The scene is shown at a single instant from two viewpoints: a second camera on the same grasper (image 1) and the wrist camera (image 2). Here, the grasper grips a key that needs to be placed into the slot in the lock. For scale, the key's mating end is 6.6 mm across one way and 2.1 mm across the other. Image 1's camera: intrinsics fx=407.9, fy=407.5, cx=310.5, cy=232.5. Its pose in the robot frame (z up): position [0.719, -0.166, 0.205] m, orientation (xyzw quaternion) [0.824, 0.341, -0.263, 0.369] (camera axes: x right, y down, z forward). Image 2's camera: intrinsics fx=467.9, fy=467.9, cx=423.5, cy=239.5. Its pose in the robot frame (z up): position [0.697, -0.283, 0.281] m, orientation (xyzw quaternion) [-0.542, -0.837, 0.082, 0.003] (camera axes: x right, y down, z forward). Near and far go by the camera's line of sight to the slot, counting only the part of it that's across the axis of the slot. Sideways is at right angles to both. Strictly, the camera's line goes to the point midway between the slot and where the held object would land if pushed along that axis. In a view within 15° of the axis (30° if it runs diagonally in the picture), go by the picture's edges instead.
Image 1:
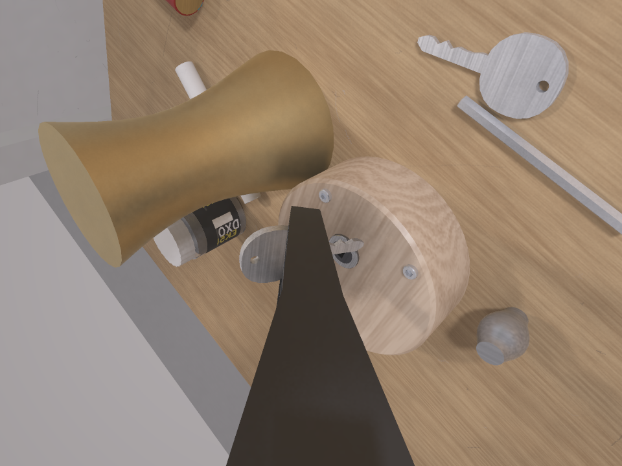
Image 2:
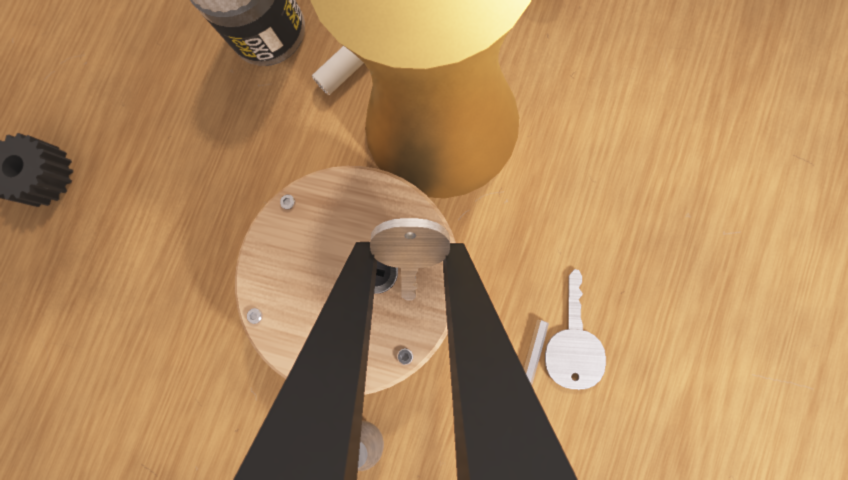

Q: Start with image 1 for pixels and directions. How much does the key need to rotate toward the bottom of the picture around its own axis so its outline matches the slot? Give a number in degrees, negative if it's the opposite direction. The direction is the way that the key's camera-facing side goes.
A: 15
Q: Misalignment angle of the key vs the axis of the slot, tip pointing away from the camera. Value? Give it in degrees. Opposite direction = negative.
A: -8
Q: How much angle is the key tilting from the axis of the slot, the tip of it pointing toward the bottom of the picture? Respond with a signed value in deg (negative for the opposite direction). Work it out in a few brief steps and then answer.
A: Tip at (362, 243)
50 mm back along its center line: (255, 257)
If it were straight, that would be at (282, 301)
The difference has a component of 52.6 px toward the top of the picture
At about 2.55 px/mm, that's 52.6 / 2.55 = 20.6 mm
Its rear end leans asin(20.6 / 50) = 24° that way, so its tip points toward the bottom of the picture
=> 24
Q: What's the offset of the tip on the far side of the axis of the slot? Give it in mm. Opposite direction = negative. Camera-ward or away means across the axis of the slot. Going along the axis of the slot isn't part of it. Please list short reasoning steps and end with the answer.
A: Tip at (362, 243), slot at (342, 252)
Gap along the axis ≈ 2.1 mm
Pushed straight in, it lands at (365, 241)
Its miss has a component of 25.2 px nearer to the camera
Scale that way ≈ 1.36 px/mm
Offset = 25.2 / 1.36 = 18.5 mm
=> -18.5
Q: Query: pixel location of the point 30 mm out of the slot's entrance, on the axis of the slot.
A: (299, 282)
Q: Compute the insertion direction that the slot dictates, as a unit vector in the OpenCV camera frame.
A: [0.68, -0.43, 0.59]
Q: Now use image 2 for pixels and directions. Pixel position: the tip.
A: (409, 298)
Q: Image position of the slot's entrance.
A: (376, 271)
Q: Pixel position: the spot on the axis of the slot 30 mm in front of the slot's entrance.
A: (361, 265)
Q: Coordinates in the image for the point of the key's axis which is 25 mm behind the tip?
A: (409, 269)
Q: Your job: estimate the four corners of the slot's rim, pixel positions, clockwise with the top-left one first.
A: (369, 266), (385, 270), (383, 277), (367, 273)
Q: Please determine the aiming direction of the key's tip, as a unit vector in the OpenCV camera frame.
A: [-0.03, 0.54, 0.84]
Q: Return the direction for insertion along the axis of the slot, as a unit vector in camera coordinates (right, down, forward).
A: [0.08, 0.14, 0.99]
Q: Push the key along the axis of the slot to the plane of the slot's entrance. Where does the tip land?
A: (410, 298)
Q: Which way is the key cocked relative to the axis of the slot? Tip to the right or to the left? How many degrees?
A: 6 deg left
